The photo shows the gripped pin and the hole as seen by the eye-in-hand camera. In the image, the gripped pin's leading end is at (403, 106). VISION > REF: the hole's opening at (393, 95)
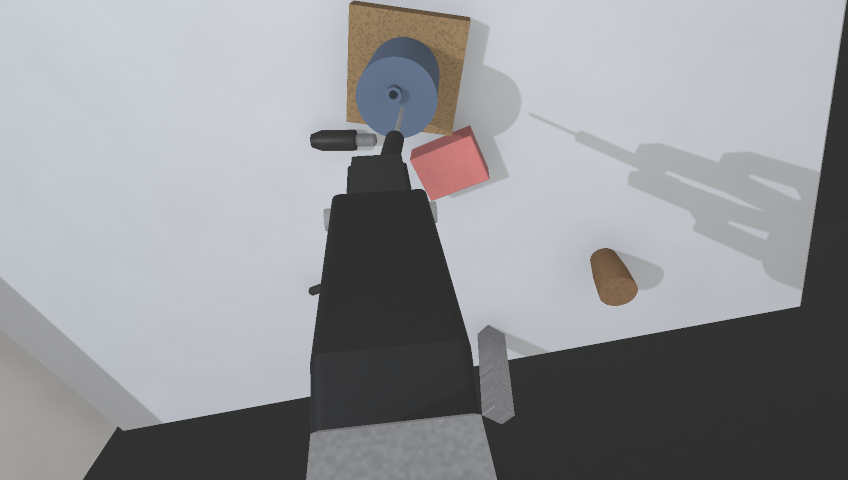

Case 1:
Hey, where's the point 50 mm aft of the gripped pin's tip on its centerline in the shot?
(392, 149)
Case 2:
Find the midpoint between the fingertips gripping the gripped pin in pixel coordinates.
(379, 195)
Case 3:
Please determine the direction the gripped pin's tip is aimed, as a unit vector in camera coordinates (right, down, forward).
[0.05, -0.57, 0.82]
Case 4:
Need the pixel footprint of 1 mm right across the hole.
2.0
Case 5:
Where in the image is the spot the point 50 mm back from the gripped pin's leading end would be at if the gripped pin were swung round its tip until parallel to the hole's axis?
(391, 149)
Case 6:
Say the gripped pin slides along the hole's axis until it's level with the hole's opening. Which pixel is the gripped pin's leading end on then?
(406, 94)
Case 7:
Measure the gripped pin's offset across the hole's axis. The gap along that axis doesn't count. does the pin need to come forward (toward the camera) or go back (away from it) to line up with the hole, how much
back, 2.5 mm
